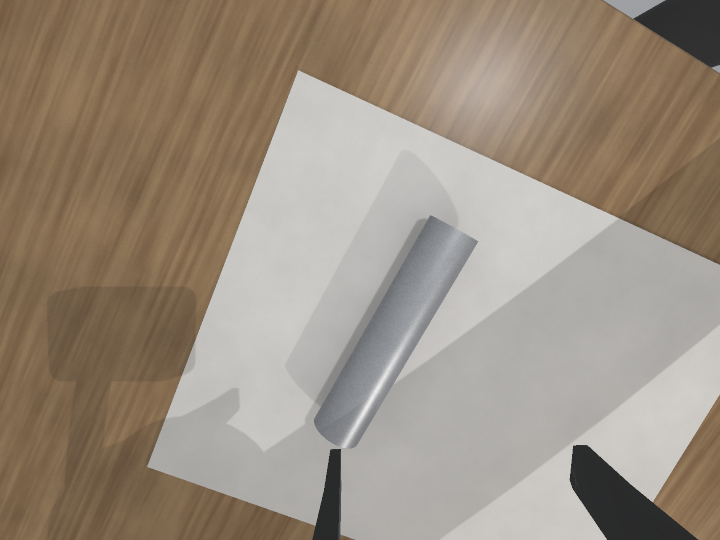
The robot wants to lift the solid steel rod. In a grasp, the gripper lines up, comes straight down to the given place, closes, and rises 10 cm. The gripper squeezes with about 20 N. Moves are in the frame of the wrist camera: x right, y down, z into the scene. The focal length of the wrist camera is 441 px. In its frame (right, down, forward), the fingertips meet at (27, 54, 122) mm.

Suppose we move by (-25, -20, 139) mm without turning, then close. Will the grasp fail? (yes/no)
yes

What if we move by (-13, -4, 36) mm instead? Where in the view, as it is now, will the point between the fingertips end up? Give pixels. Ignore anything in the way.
(399, 409)

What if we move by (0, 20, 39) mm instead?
(433, 472)

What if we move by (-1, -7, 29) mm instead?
(436, 406)
